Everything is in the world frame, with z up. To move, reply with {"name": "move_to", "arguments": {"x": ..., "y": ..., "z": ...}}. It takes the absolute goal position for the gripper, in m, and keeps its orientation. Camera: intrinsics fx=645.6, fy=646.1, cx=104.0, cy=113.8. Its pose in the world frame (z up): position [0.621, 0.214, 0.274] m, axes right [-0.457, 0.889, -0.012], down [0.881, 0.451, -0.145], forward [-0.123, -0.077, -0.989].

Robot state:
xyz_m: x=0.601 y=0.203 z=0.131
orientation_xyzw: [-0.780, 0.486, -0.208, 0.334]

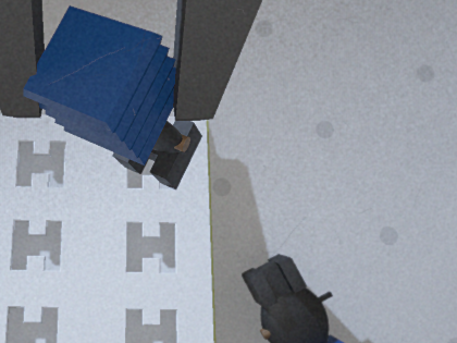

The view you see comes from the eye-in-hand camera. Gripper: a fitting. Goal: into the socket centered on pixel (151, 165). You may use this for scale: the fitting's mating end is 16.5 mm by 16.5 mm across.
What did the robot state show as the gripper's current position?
x=0.601 y=0.203 z=0.131
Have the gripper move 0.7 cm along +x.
{"name": "move_to", "arguments": {"x": 0.608, "y": 0.203, "z": 0.131}}
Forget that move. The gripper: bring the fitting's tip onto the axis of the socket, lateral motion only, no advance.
{"name": "move_to", "arguments": {"x": 0.592, "y": 0.198, "z": 0.129}}
